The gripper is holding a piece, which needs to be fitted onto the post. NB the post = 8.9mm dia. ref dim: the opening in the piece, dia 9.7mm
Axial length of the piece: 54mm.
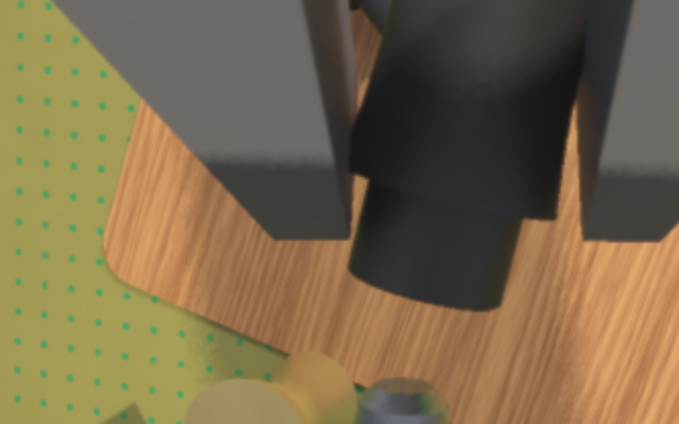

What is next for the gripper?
Swing the piece's tail end 10.9 degrees left, pivoting on its leading end. Move the piece 1 mm left and 1 mm to the far side. Then slide it straight on.
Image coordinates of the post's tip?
[404, 385]
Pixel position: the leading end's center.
[423, 287]
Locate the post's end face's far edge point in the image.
[404, 377]
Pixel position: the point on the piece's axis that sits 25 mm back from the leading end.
[488, 27]
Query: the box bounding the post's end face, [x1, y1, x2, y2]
[374, 377, 433, 394]
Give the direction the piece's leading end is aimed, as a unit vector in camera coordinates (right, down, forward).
[-0.24, 0.96, 0.15]
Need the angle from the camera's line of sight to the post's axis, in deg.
74.1 degrees
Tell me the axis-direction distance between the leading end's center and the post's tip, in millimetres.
10 mm
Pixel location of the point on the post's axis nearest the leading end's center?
[409, 286]
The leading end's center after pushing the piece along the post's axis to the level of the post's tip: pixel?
[418, 387]
